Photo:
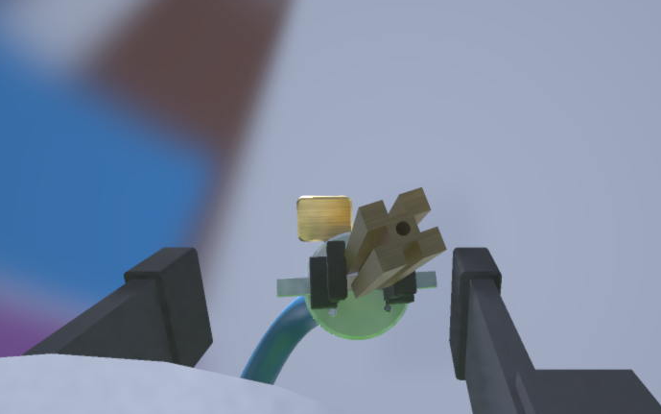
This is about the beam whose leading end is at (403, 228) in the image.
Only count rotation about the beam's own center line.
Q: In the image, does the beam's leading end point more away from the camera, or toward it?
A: Toward
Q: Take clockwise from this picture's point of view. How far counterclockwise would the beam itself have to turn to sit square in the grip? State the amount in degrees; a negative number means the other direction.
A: -17
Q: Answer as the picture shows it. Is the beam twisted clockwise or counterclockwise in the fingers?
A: Counterclockwise
